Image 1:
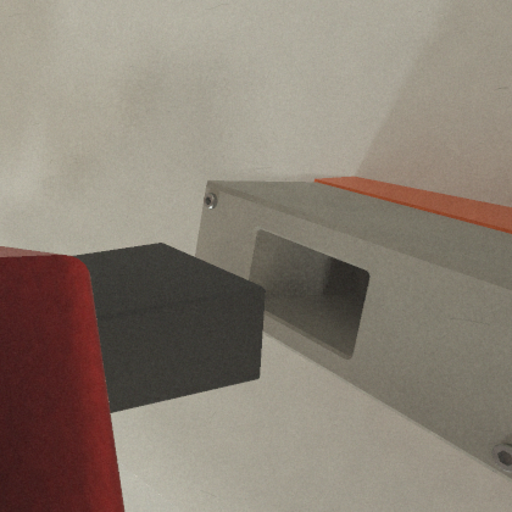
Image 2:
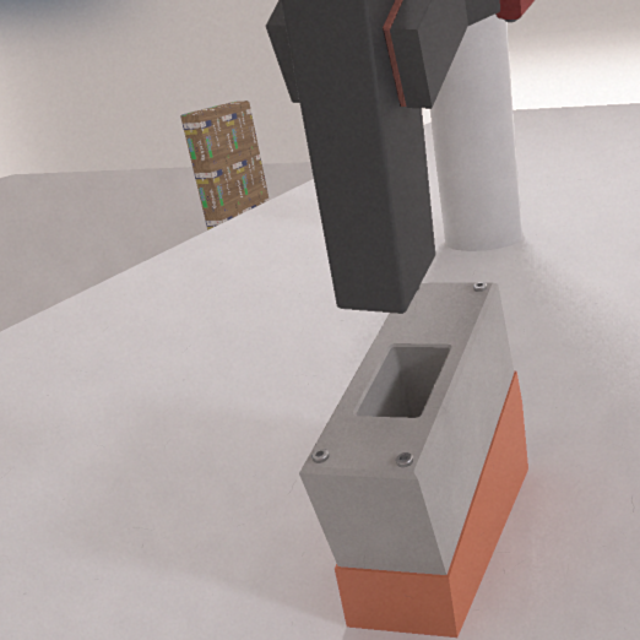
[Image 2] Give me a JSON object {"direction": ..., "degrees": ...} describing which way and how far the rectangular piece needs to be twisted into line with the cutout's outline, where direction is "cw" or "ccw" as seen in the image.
{"direction": "cw", "degrees": 2}
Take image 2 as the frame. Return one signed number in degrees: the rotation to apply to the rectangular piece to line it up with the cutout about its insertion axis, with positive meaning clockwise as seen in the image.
2
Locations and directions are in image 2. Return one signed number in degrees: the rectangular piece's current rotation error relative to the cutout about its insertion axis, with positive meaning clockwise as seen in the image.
-2
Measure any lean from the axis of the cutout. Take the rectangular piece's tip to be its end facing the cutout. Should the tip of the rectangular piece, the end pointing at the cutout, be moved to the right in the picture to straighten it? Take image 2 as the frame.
Yes
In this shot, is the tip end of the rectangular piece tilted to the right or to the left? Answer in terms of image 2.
It's tilted to the left.
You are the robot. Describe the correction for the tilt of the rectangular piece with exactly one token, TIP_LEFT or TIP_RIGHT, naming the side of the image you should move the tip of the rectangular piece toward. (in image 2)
TIP_RIGHT
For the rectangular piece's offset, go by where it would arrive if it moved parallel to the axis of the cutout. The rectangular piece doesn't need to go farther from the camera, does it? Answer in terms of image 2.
No, it doesn't.
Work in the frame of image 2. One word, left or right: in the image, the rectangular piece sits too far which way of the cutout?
right
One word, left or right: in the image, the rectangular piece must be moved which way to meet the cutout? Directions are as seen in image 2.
left
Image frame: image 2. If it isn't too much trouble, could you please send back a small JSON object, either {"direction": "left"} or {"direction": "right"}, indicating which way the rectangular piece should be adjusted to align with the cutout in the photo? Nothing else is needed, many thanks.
{"direction": "left"}
